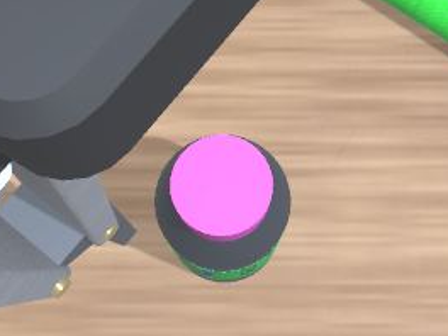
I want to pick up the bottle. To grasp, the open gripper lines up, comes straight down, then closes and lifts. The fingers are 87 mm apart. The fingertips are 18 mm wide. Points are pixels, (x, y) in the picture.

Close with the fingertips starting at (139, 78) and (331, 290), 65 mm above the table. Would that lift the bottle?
Yes
